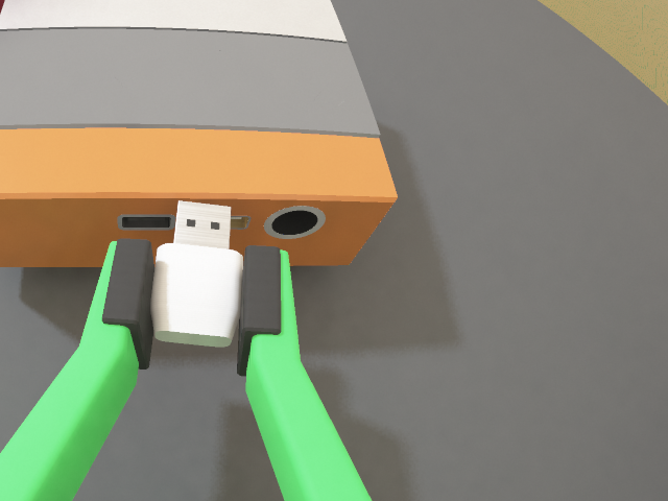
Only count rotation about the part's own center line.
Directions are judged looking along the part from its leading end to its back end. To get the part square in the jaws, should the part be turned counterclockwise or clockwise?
Clockwise
